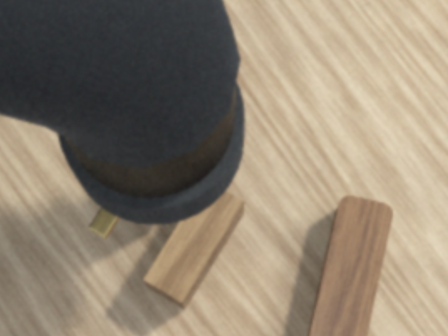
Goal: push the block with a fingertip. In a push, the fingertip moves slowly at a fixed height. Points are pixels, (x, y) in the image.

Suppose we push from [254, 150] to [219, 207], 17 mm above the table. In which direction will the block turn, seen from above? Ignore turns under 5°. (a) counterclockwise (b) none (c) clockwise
b
